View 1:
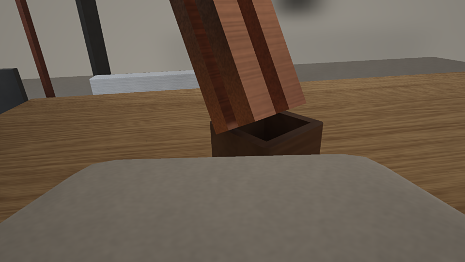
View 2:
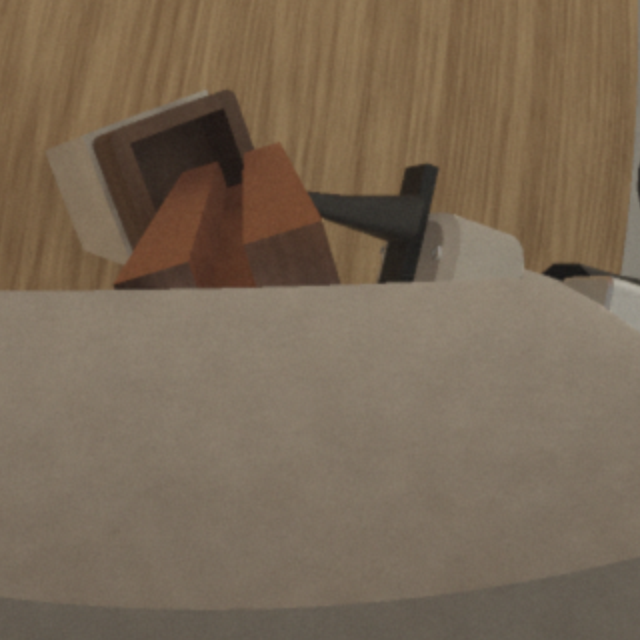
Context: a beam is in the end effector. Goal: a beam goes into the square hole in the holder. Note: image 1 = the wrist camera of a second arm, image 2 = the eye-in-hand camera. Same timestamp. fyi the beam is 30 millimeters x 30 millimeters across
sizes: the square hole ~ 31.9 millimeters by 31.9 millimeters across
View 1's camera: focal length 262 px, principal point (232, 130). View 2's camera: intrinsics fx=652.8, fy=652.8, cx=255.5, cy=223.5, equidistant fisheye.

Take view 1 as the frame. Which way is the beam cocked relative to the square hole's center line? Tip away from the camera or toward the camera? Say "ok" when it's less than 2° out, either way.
Toward
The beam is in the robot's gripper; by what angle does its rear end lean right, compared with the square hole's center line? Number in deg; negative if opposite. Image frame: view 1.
-20
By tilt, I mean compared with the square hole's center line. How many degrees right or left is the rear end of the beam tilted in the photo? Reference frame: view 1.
20° left.
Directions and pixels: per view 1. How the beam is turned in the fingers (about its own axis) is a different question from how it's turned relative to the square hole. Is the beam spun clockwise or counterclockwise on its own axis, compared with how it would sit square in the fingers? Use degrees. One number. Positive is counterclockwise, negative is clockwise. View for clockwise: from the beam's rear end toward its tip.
16
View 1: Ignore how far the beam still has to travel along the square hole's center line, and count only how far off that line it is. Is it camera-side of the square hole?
Yes.
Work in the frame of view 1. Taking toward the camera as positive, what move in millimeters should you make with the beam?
-15.5 mm
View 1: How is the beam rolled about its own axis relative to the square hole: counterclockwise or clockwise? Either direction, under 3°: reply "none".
none
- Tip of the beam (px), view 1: (259, 119)
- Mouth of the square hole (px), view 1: (265, 122)
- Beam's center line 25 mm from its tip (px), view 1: (241, 66)
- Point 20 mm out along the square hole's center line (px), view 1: (266, 83)
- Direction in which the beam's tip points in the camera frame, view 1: [0.33, 0.94, 0.02]
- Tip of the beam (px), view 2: (246, 205)
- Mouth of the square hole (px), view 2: (196, 175)
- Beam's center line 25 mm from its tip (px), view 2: (246, 223)
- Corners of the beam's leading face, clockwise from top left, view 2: (182, 172), (279, 141), (309, 236), (214, 266)
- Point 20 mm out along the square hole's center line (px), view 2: (224, 173)
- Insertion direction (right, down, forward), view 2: [-0.46, -0.04, 0.89]
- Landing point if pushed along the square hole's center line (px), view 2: (235, 204)
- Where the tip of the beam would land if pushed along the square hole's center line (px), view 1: (259, 134)
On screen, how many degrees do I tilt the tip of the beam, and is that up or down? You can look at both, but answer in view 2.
10°, down
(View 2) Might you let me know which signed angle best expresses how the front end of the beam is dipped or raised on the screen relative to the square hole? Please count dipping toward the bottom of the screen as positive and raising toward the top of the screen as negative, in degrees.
-10°
